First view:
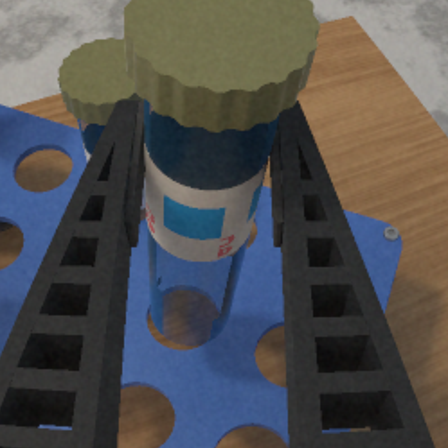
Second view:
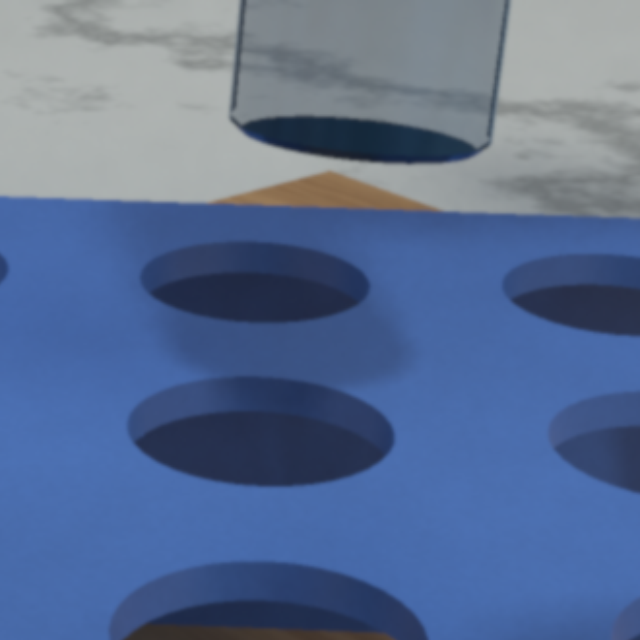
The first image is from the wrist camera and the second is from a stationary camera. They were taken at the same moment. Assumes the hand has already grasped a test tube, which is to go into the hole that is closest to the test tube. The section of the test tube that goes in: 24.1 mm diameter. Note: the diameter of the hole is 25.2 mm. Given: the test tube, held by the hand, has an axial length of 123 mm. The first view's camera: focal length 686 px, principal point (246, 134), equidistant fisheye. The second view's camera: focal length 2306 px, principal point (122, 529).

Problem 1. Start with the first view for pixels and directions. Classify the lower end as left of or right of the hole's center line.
right
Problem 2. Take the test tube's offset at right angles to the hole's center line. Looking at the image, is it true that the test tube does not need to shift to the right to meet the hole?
Yes
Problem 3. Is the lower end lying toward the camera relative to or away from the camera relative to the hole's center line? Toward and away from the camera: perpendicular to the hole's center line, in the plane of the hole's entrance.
toward
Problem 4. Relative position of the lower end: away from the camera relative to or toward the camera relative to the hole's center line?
toward
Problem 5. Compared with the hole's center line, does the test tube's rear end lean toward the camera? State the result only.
yes
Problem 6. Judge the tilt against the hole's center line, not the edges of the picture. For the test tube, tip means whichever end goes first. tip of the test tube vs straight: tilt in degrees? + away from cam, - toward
+6°
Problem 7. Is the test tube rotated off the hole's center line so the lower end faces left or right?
left
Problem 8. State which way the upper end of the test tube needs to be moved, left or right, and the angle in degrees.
Left, 4 degrees
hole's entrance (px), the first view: (182, 317)
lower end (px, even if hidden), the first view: (189, 309)
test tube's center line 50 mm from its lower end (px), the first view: (197, 235)
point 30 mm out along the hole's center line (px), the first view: (177, 275)
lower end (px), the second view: (358, 139)
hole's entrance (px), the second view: (260, 428)
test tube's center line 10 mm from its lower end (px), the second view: (371, 28)
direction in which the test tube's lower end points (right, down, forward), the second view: [-0.08, 0.93, 0.35]
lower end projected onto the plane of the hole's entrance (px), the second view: (339, 401)
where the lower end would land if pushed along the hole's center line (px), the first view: (193, 342)
